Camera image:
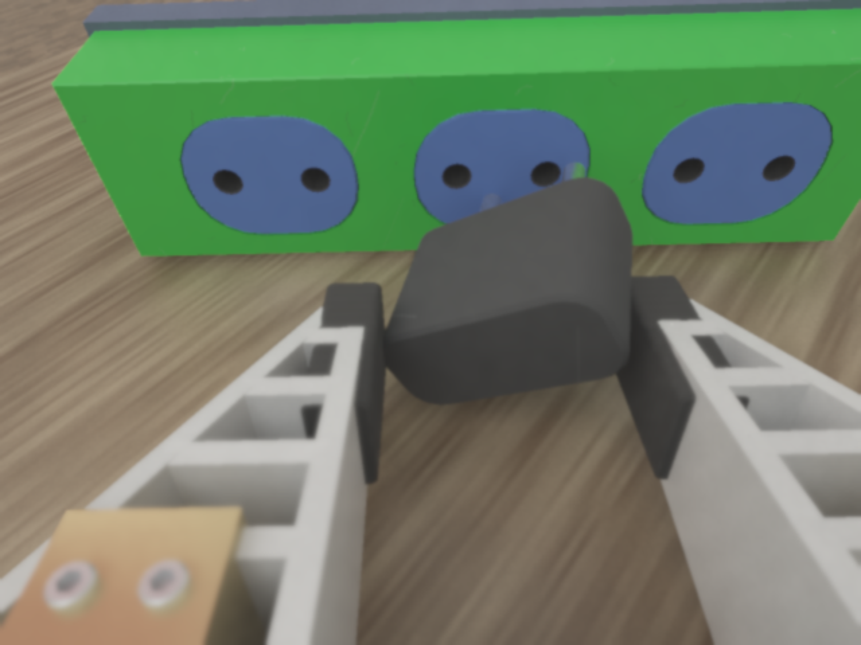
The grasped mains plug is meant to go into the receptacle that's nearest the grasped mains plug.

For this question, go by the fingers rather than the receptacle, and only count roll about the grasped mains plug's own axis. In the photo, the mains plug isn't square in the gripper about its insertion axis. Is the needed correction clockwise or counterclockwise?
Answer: Clockwise
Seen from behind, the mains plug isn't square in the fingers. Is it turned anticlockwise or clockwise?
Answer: anticlockwise
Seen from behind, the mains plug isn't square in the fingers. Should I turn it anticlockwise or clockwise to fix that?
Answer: clockwise
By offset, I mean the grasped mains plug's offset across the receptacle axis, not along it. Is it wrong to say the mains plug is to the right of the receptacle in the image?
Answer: No
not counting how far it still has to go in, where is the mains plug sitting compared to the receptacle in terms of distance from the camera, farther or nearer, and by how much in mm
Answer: farther, 2.6 mm
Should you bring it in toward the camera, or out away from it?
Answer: In toward the camera
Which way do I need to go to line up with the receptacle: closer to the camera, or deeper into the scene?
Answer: Closer to the camera.
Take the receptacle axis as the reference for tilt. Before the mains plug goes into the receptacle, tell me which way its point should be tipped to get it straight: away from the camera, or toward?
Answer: Toward
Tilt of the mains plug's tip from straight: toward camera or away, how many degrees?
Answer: Away, 4°
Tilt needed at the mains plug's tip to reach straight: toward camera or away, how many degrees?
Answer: Toward, 4°
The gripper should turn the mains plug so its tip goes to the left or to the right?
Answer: So the tip goes to the left.
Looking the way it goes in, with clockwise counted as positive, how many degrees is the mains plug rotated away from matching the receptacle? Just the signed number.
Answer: -32
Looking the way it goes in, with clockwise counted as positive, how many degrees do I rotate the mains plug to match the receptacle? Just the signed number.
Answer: +32
